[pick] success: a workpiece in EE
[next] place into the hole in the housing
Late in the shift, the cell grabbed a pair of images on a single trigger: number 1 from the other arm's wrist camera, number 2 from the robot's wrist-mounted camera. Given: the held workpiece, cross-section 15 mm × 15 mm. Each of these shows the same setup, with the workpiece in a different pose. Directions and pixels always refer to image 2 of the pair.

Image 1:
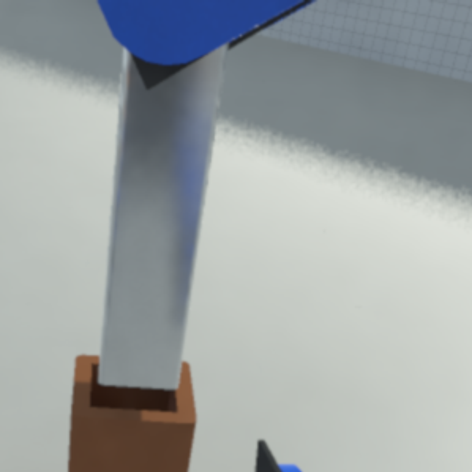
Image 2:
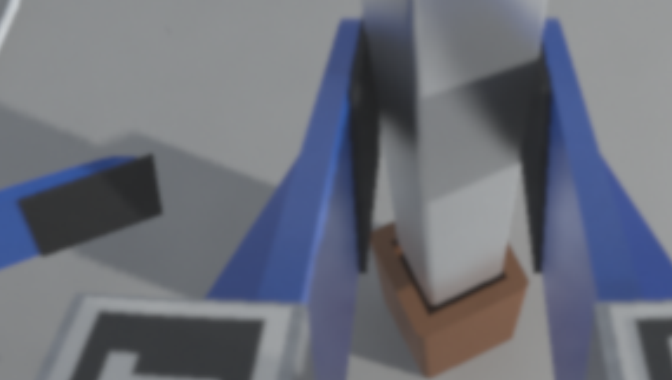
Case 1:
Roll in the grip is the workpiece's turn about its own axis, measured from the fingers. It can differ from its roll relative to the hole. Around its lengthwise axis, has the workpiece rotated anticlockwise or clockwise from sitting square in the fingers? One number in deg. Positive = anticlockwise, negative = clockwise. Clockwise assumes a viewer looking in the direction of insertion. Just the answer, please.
27
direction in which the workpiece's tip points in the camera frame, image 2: [0.00, 0.51, 0.86]

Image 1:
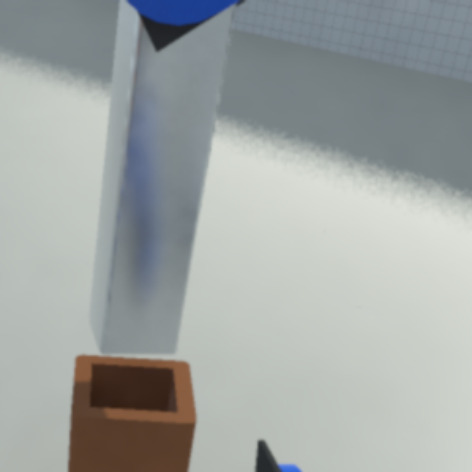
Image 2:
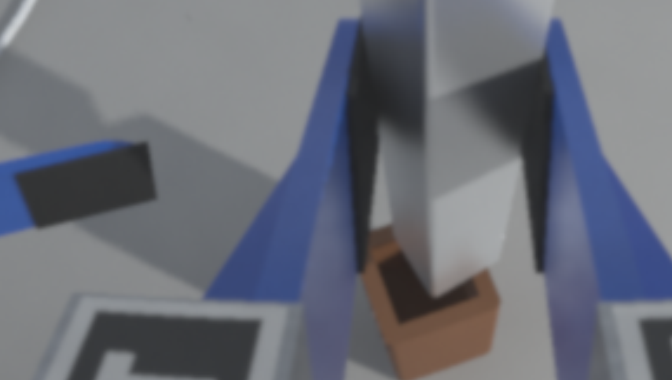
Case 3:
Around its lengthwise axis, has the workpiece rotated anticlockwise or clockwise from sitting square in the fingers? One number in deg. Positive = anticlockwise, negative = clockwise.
31
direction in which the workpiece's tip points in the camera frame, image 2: [-0.01, 0.48, 0.88]

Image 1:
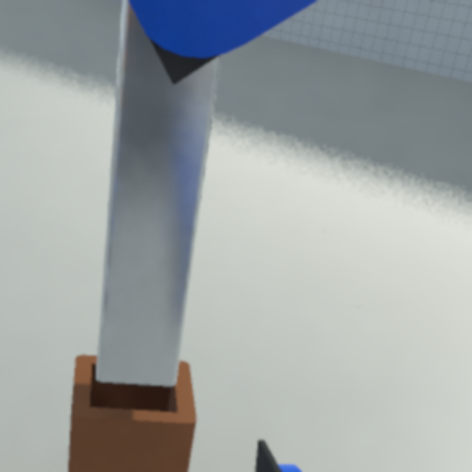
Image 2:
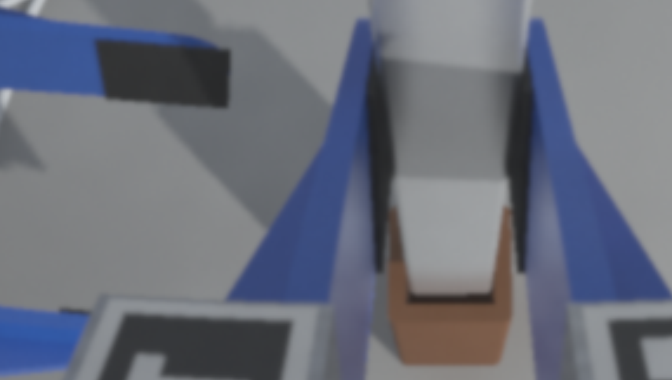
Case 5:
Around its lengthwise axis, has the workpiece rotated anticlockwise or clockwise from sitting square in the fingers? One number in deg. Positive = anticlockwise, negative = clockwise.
0
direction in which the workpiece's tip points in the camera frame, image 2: [0.00, 0.51, 0.86]

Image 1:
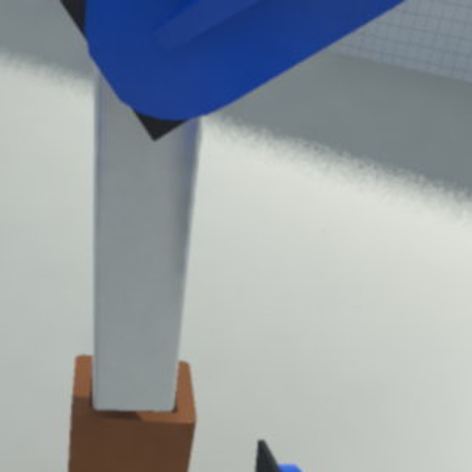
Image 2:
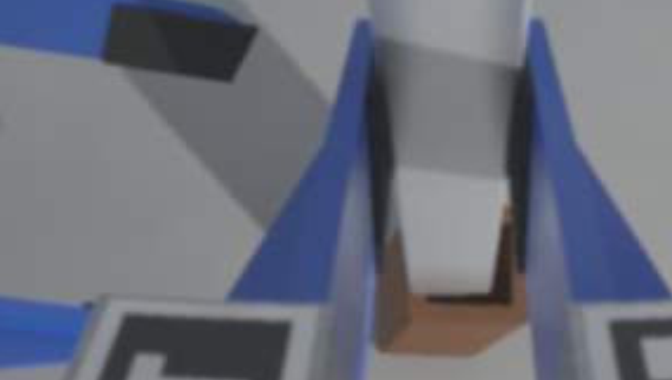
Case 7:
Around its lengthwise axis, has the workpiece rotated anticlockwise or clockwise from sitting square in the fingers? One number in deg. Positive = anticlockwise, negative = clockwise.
0
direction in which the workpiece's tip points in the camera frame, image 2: [0.00, 0.51, 0.86]

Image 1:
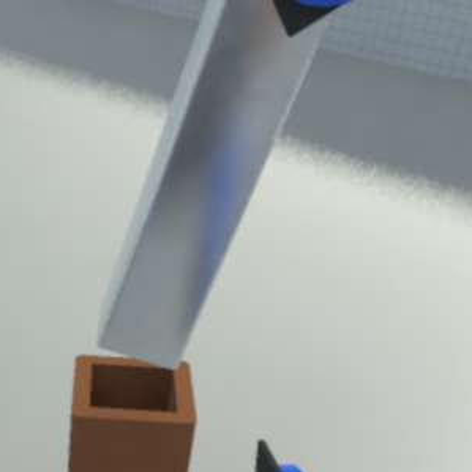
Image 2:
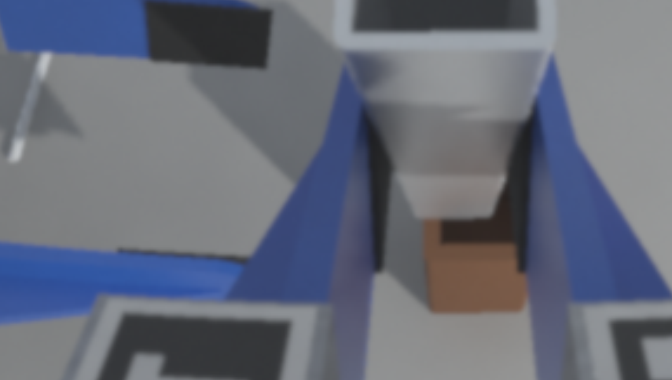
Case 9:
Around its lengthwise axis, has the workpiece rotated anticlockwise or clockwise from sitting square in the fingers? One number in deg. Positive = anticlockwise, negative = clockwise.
0
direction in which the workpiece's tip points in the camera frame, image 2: [0.01, 0.28, 0.96]

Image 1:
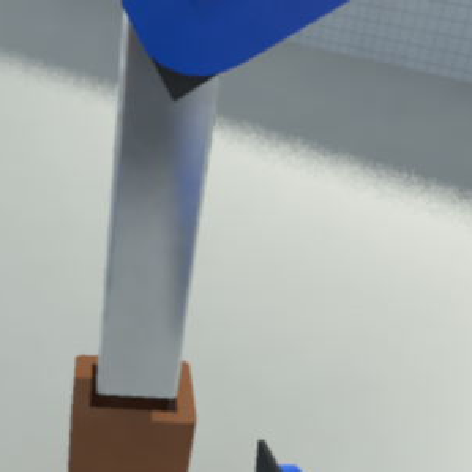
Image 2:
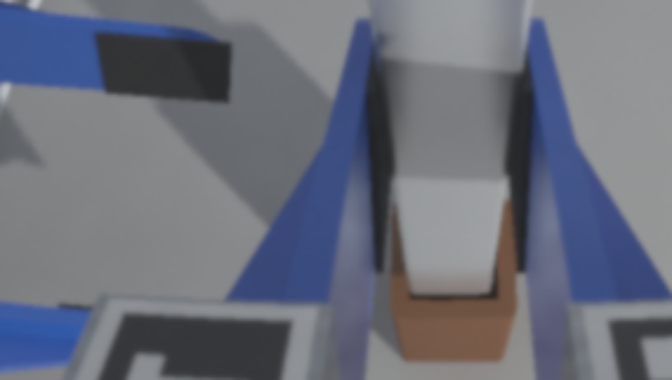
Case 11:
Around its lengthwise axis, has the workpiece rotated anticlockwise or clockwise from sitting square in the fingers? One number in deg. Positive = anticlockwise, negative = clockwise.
0
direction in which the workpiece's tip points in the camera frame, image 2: [0.00, 0.51, 0.86]
